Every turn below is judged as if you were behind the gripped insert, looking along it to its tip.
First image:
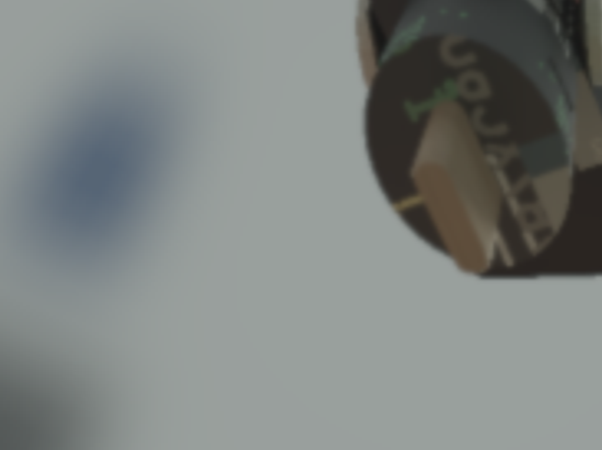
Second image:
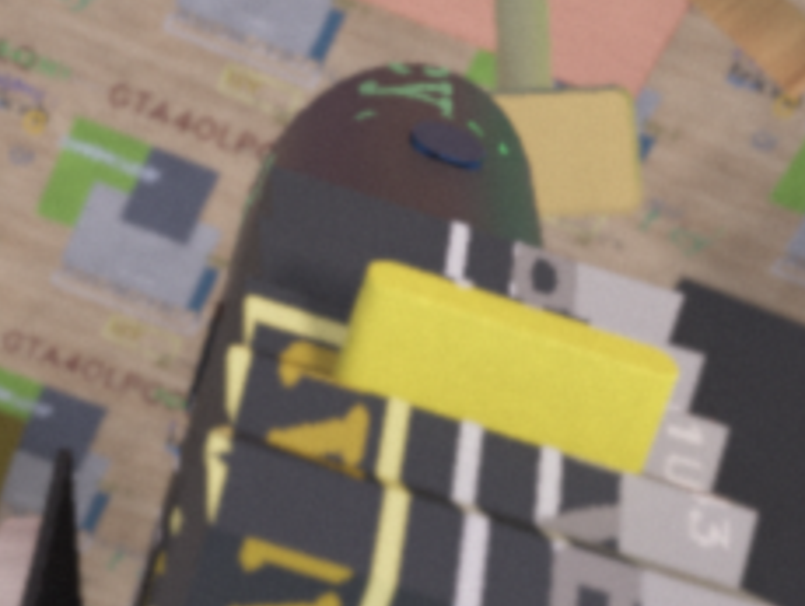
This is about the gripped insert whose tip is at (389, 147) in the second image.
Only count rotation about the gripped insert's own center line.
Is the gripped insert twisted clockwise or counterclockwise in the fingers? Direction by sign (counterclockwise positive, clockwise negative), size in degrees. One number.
-17
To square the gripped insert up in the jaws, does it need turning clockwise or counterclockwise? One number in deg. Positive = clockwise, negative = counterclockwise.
-17
